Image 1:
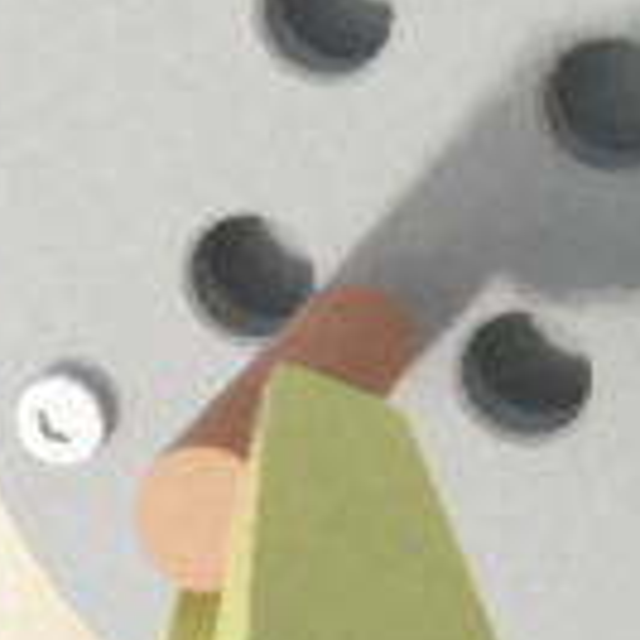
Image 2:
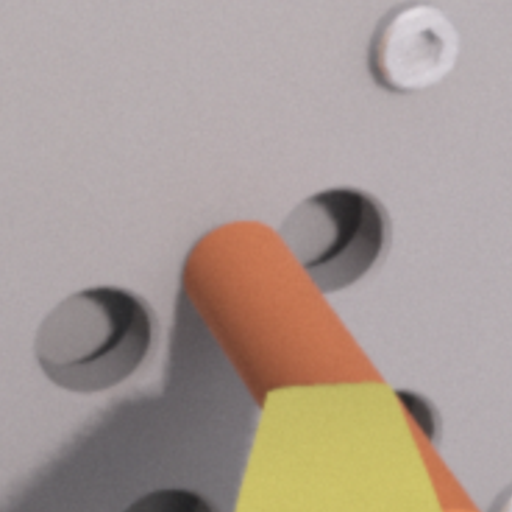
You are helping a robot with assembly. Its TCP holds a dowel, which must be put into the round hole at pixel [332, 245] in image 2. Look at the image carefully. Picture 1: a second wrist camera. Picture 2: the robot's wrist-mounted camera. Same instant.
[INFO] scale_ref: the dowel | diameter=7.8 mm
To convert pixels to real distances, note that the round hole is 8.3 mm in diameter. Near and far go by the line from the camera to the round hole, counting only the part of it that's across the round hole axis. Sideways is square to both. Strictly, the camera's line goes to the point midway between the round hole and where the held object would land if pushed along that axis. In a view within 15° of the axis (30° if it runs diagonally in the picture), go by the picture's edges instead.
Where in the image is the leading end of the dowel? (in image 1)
(350, 344)
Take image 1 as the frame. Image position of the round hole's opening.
(250, 279)
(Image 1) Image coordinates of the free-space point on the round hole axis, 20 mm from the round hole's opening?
(155, 391)
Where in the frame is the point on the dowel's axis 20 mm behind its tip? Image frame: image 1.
(270, 439)
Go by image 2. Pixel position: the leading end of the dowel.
(235, 268)
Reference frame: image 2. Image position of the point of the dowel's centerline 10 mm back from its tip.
(288, 345)
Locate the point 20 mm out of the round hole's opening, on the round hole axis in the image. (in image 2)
(444, 385)
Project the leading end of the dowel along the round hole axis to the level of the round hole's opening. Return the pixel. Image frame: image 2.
(233, 265)
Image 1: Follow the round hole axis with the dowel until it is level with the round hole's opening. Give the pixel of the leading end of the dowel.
(352, 342)
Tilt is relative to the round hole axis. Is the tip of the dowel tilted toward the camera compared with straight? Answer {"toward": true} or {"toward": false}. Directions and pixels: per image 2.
{"toward": true}
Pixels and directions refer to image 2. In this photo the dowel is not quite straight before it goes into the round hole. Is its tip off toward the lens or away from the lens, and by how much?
Toward the lens, 4.5°
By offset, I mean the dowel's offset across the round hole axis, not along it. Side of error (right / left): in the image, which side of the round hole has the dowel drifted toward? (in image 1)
Right
